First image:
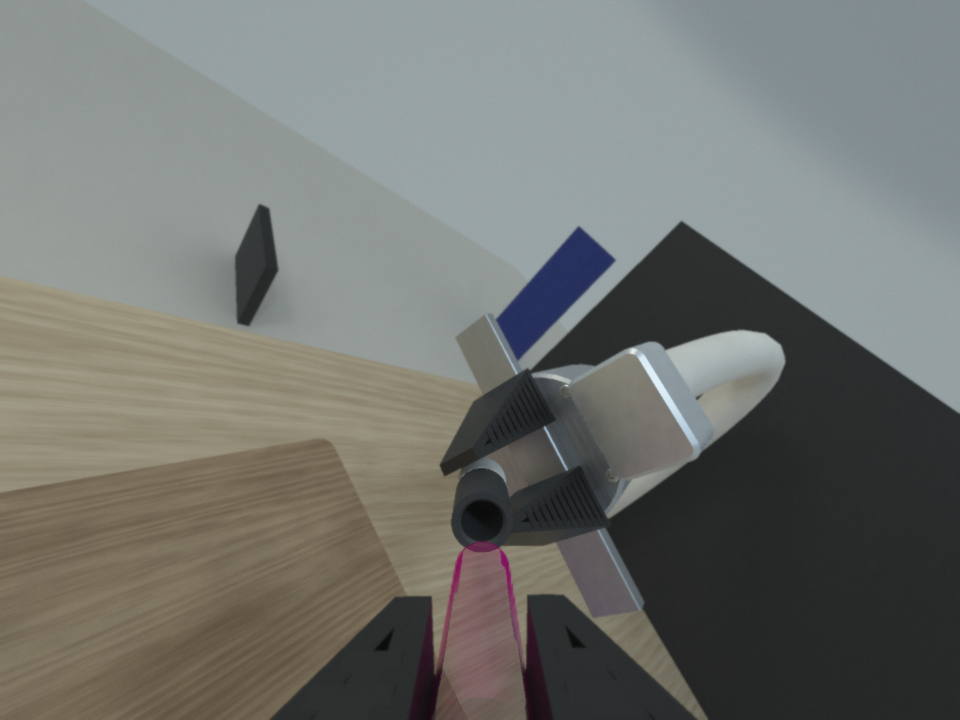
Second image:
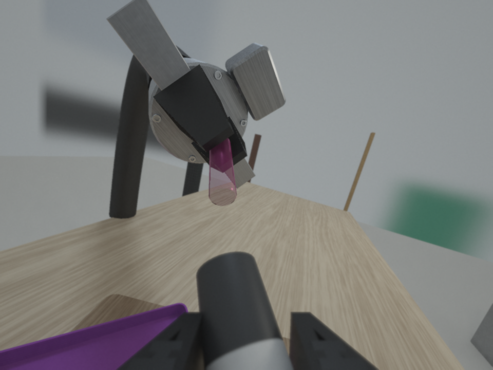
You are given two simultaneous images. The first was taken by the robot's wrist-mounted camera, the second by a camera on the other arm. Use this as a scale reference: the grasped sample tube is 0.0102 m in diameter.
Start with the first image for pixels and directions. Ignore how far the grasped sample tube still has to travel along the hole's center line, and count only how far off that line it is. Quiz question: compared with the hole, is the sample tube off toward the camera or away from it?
Toward it
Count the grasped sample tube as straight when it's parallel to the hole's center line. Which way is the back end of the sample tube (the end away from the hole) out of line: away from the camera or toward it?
Toward it
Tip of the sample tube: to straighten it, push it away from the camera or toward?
Toward
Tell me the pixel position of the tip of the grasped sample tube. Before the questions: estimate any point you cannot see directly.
x=482, y=568
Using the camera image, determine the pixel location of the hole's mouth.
x=482, y=522
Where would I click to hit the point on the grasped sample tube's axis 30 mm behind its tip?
x=480, y=695
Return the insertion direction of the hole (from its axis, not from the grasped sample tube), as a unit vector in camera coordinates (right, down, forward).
[0.00, -0.06, 1.00]
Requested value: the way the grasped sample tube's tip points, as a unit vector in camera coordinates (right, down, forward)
[0.01, 0.11, 0.99]
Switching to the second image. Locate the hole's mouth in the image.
x=226, y=269
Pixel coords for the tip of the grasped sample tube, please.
x=222, y=197
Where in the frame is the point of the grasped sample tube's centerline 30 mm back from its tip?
x=220, y=151
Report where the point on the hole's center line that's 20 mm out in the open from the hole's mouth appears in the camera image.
x=215, y=215
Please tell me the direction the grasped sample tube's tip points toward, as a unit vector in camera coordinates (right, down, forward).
[0.13, 0.67, -0.73]
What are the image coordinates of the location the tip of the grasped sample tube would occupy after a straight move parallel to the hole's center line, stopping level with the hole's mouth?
x=241, y=262
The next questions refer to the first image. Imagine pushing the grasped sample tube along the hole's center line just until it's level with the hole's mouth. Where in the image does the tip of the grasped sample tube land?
x=481, y=505
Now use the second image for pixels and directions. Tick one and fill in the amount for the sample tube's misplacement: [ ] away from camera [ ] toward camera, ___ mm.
Toward camera, 1.6 mm
